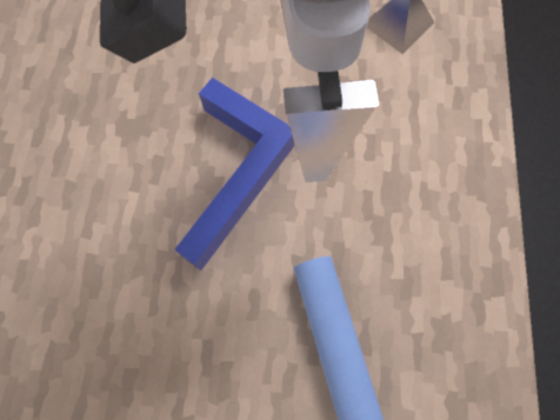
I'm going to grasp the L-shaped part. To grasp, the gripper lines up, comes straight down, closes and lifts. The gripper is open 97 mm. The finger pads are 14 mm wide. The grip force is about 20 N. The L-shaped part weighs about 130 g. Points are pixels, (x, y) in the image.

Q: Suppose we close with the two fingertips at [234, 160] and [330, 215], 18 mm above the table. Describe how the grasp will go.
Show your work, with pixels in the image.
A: Way in: clear.
The fingers overlap it by 16 mm from their tips.
Width at the pads: 20 mm
Once gripped, the pads press on it head-on.
Weight: about 130 g
Center of mass: [239, 165], 16 mm horizontally from the middle of where it's gripped
The pads can hold that.
Answer: It's held firmly, and lifts cleanly.
